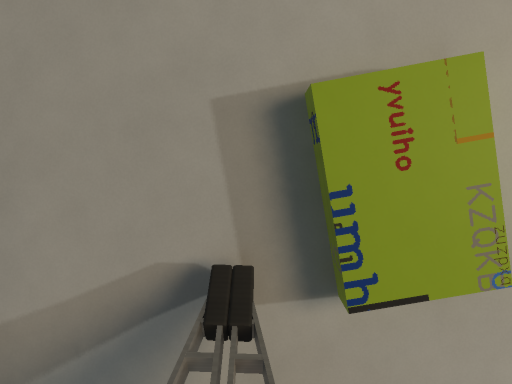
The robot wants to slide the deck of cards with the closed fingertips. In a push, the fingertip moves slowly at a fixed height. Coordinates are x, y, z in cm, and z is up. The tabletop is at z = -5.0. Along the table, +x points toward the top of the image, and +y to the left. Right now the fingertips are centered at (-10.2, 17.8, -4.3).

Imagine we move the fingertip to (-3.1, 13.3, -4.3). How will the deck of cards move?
It slides, and turns clockwise by about 30° (seen from above).

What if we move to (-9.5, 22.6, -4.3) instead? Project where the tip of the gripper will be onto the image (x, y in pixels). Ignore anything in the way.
(112, 256)

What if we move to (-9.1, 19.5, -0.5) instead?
(161, 280)
